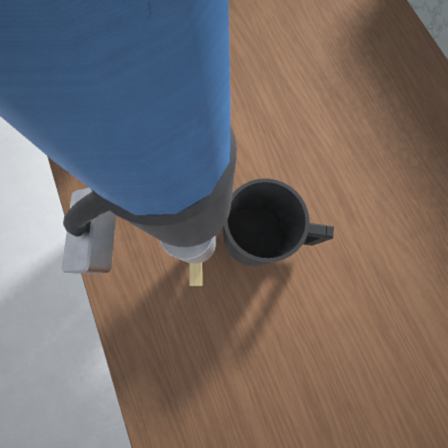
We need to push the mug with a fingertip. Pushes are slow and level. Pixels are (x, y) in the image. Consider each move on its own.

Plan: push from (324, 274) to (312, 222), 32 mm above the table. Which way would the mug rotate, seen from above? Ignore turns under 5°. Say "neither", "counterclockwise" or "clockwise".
counterclockwise

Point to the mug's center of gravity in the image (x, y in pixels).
(263, 230)

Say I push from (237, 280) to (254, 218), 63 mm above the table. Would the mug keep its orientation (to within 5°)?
No
